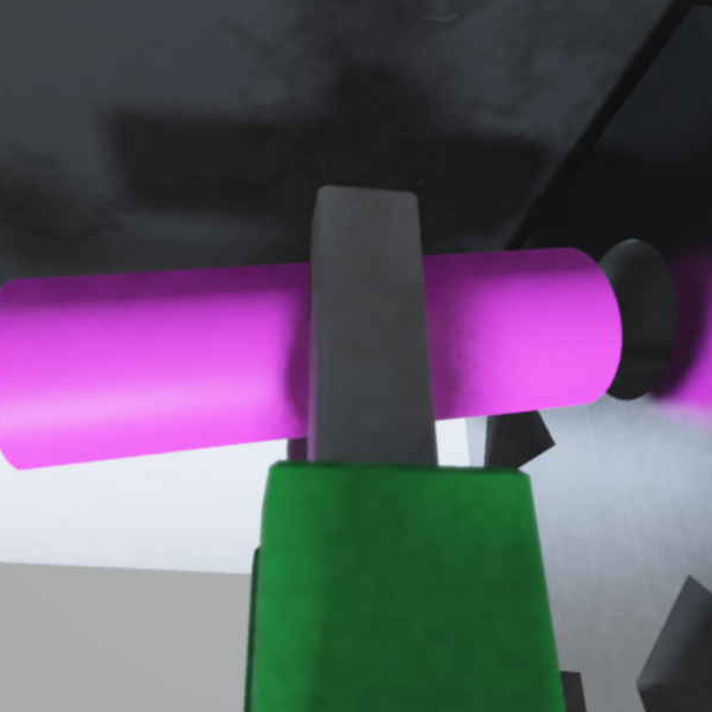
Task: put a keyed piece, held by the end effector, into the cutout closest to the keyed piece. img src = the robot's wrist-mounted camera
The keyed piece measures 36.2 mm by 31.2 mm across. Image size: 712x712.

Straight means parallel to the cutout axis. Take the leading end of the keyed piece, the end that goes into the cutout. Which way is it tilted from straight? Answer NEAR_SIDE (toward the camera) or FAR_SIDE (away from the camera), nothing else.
FAR_SIDE
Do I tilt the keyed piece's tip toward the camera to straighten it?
Yes.
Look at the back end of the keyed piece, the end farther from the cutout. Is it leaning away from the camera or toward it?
Toward it
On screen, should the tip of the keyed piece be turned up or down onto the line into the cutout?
down
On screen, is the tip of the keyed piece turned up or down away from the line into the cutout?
up
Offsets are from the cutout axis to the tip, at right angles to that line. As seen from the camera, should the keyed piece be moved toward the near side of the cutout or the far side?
near
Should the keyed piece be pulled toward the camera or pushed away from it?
pulled
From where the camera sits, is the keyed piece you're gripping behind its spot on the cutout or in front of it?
Behind
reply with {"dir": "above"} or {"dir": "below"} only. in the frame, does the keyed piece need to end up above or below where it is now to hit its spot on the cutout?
{"dir": "above"}
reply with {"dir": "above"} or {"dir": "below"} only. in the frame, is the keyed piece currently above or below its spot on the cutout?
{"dir": "below"}
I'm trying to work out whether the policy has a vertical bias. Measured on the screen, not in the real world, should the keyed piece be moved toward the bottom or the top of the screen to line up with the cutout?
Top
